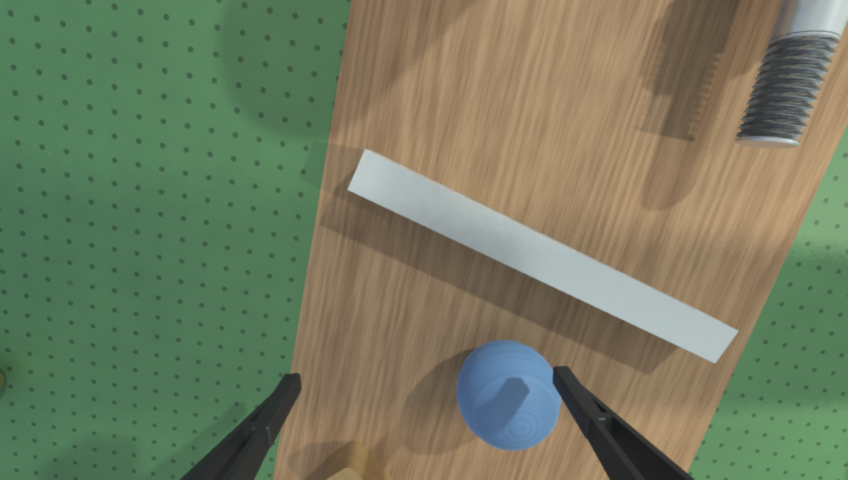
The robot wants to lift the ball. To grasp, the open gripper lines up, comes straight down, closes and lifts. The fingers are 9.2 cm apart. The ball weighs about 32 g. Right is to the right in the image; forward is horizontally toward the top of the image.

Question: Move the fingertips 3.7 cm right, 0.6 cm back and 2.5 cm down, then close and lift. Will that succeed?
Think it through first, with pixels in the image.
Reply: Open fingertips: (404, 360) and (614, 354)
Their height above the table: 2.8 cm
Way in: clear.
The fingers overlap it by 1.0 cm from their tips.
They meet a corner or a slope.
That's too steep for friction to hold.
Answer: No.
